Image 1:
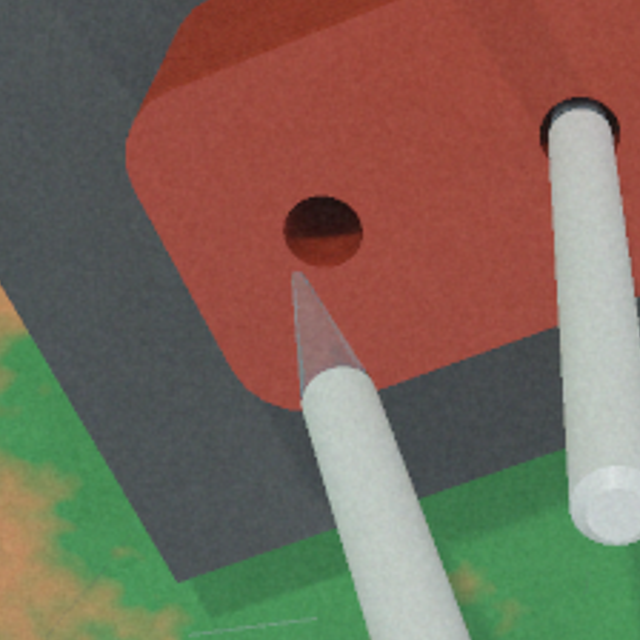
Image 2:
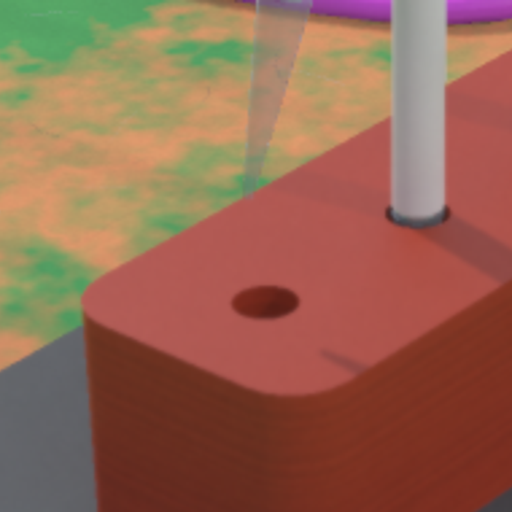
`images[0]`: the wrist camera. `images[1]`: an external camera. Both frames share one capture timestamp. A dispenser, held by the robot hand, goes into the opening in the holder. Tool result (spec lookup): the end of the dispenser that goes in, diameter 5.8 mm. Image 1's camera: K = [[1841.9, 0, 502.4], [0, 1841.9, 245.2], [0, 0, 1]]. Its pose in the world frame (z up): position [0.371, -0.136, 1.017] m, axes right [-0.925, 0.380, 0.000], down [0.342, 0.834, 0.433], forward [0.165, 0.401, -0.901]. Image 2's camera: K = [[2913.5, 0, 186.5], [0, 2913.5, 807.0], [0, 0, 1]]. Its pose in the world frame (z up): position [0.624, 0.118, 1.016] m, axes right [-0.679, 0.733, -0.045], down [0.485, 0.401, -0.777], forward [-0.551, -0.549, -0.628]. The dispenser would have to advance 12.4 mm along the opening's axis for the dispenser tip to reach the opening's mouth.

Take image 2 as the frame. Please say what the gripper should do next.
Tilt the dispenser's back end 12° left and 7° towards the camera, pivoting on its tip. Move the dispenser 1.6 mm right and 0.8 mm towards the camera. Then push it straight in.
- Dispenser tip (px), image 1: [297, 276]
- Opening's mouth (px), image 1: [323, 232]
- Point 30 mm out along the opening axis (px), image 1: [290, 390]
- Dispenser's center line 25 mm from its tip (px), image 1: [343, 413]
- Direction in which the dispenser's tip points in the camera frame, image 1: [-0.24, -0.41, 0.88]
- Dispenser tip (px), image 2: [247, 197]
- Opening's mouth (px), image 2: [265, 302]
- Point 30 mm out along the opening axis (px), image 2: [257, 44]
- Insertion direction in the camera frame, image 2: [0.05, 0.78, 0.63]
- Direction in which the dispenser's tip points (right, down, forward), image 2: [-0.17, 0.83, 0.53]
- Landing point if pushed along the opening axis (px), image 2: [250, 299]
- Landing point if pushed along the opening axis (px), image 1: [310, 218]
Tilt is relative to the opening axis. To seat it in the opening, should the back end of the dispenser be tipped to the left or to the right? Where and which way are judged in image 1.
left
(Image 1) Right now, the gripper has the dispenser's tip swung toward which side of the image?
Left
